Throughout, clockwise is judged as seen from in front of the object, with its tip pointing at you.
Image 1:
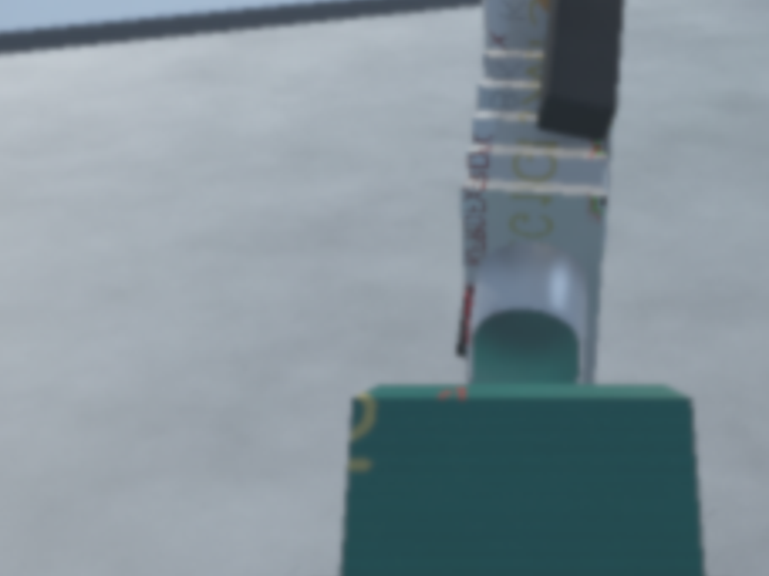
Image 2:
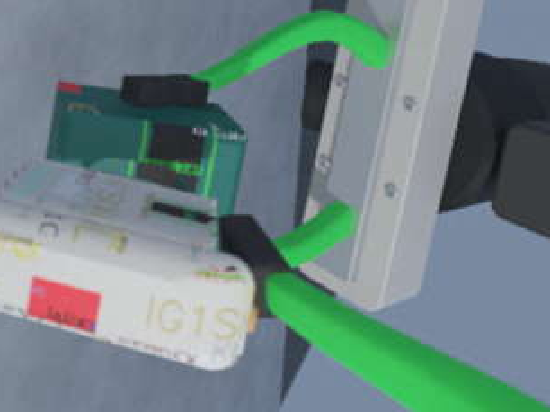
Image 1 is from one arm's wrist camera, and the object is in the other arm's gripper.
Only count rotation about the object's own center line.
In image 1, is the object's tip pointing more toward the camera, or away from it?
toward
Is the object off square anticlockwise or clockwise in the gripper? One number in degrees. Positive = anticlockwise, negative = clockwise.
12
